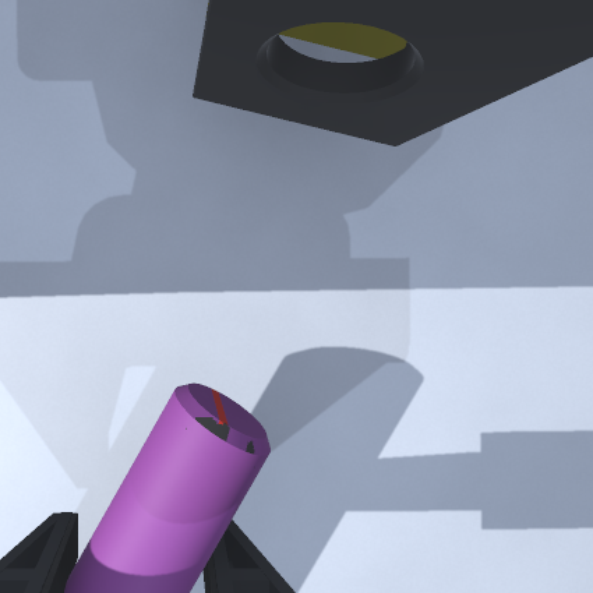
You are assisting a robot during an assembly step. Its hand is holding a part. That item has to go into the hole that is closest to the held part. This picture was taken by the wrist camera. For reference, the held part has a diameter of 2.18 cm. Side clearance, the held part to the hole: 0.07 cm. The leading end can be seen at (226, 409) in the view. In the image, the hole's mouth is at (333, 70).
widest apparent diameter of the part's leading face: 93 px
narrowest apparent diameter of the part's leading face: 24 px
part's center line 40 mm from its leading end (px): (129, 579)
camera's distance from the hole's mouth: 8.0 cm
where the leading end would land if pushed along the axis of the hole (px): (300, 98)
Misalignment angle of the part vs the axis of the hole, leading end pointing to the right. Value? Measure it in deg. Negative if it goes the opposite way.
+16
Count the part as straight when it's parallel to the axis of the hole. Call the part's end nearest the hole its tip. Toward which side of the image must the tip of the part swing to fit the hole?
Left
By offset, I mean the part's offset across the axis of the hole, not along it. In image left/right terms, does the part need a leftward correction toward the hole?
No
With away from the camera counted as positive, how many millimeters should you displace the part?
-12 mm
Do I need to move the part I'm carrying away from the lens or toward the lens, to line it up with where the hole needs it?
I need to move it toward the lens.
